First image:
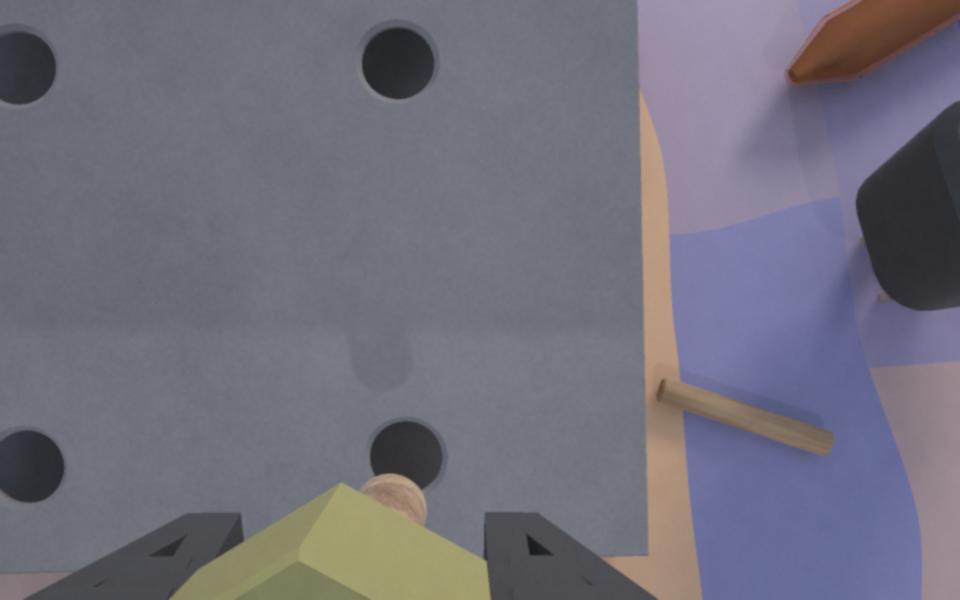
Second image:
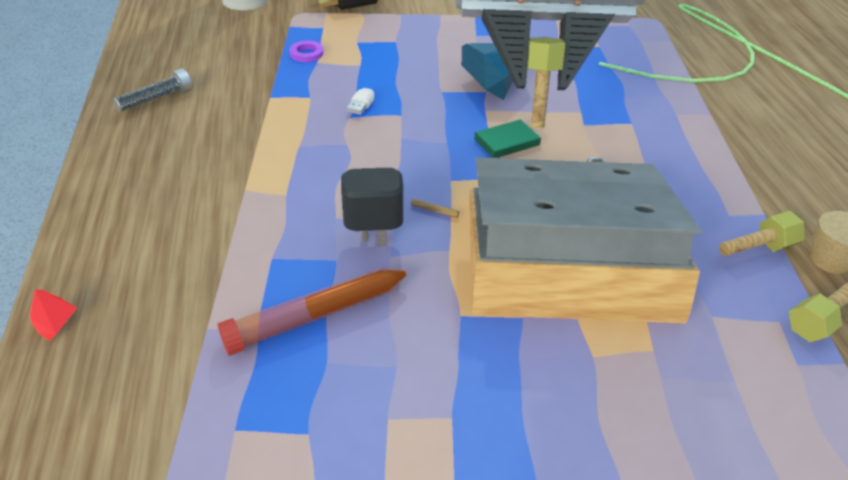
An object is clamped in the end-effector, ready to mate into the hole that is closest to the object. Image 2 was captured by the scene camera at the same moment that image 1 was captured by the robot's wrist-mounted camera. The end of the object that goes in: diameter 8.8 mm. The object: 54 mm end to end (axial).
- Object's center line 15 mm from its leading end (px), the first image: (377, 548)
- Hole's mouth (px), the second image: (533, 167)
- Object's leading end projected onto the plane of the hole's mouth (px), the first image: (405, 464)
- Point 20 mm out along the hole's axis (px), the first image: (395, 488)
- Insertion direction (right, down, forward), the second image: [-0.03, 0.89, 0.45]
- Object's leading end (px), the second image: (537, 126)
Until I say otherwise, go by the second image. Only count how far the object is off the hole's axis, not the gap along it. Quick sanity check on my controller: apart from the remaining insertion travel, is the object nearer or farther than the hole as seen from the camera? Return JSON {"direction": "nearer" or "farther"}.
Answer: {"direction": "farther"}
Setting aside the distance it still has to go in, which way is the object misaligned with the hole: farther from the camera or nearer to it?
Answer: Farther
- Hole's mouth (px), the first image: (405, 458)
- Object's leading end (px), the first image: (389, 510)
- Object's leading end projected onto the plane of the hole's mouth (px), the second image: (533, 167)
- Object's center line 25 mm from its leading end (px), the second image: (541, 88)
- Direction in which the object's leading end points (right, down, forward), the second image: [-0.03, 0.89, 0.45]
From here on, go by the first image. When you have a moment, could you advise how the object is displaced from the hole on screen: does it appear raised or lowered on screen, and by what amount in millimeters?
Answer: Lowered, 0.9 mm
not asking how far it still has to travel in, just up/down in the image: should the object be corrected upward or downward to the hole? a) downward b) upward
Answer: b
